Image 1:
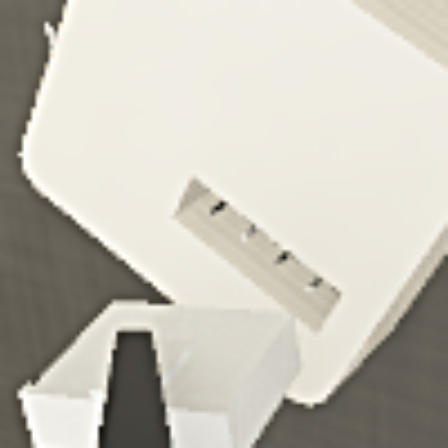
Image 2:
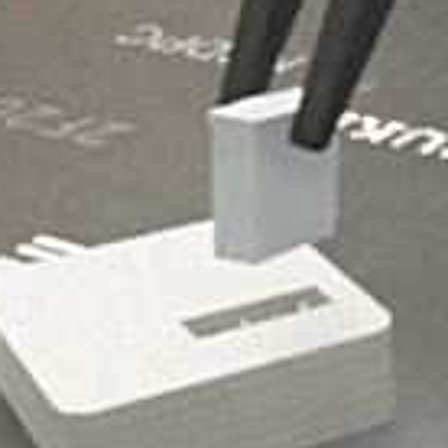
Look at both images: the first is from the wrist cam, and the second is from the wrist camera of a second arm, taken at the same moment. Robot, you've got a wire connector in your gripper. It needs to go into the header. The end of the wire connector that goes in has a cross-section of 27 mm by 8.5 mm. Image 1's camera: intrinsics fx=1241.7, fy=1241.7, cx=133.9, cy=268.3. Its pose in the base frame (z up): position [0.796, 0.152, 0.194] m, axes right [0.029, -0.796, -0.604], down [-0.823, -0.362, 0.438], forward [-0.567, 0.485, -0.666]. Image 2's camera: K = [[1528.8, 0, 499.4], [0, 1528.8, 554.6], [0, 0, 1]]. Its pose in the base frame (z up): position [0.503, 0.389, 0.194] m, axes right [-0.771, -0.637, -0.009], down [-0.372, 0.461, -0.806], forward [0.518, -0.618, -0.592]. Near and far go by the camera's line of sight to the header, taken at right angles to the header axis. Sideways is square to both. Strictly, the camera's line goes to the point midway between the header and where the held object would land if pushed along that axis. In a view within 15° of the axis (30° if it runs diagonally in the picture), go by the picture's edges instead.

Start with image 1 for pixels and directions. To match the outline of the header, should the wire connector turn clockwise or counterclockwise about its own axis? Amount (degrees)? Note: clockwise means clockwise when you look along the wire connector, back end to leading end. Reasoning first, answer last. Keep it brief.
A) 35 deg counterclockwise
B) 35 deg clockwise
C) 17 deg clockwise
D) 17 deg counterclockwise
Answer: Across its leading end, its midline runs from (120, 326) to (298, 339)
Matched to the header, that would run from (124, 279) to (289, 387)
So it's rolled about 35° counterclockwise
Final answer: B
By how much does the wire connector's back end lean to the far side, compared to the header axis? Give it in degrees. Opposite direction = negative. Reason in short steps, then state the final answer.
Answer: Leading end at (206, 332)
10 mm back along its center line: (175, 371)
If it were straight, that would be at (163, 368)
The difference has a component of 6.7 px to the near side
At about 4.93 px/mm, that's 6.7 / 4.93 = 1.4 mm
Its back end leans asin(1.4 / 10) = 8° that way, so its leading end points to the far side
Final answer: -8
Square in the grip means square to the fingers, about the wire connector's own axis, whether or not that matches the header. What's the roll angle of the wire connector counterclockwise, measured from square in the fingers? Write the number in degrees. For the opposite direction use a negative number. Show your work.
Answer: Across its leading end, its midline runs from (120, 326) to (298, 339)
Square in the fingers, that would run from (118, 308) to (299, 359)
So it's rolled about 13° counterclockwise
Final answer: 13
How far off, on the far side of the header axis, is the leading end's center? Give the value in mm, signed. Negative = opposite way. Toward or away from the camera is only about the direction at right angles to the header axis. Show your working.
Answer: Image 1: leading end at (206, 332), header at (254, 254)
Image 2: leading end at (275, 245), header at (257, 311)
Let g be the gap along the axis, d the offset away from image 1's camera, and s the offset downward in image 1
s ≈ 4.2 mm
In image 1 it looks 11.8 mm out along the axis: 0.69 g + 0.73 d - 0.01 s = 11.8
In image 2 it looks 11.1 mm out along the axis: 0.89 g - 0.45 d + 0.04 s = 11.1
Solving: g = 13.9 mm, d = 3.1 mm
Final answer: 3.1
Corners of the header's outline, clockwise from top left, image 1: (192, 174), (343, 294), (317, 334), (172, 217)
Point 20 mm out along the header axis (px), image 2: (245, 208)
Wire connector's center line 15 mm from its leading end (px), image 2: (277, 159)
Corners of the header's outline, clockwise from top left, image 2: (177, 320), (315, 284), (336, 302), (196, 340)
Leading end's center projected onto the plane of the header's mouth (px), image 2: (283, 316)
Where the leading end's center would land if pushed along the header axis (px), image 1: (260, 287)
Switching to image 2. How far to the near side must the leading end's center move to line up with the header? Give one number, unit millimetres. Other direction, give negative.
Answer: -2.8
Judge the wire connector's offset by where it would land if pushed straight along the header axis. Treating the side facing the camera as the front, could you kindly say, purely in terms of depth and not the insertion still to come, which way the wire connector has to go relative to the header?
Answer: Toward the back
